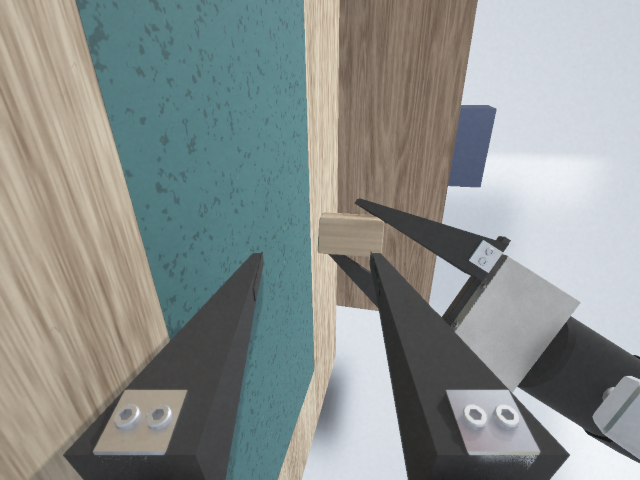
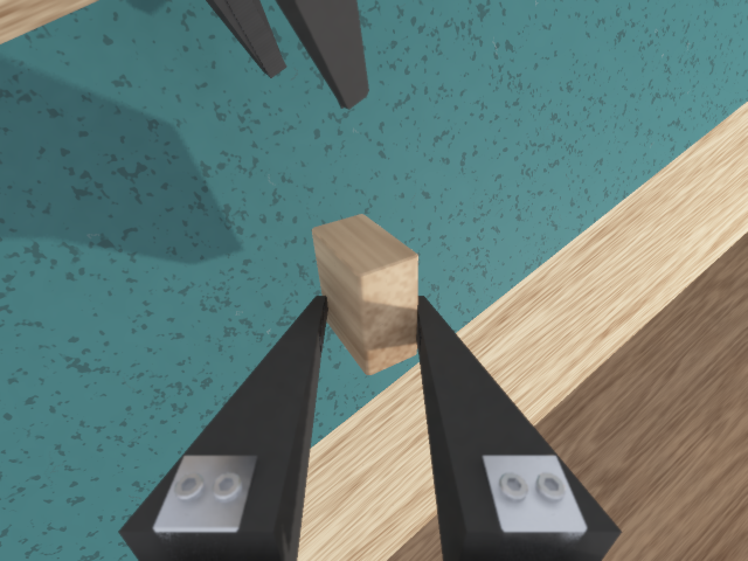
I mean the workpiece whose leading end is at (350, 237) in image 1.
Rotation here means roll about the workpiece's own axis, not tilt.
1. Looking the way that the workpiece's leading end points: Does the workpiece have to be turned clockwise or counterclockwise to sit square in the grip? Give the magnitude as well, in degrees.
29° counterclockwise

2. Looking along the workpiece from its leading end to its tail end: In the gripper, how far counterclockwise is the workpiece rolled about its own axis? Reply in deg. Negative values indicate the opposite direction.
29

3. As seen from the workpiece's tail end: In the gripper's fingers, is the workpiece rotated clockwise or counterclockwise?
clockwise

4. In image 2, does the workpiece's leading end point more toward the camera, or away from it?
toward
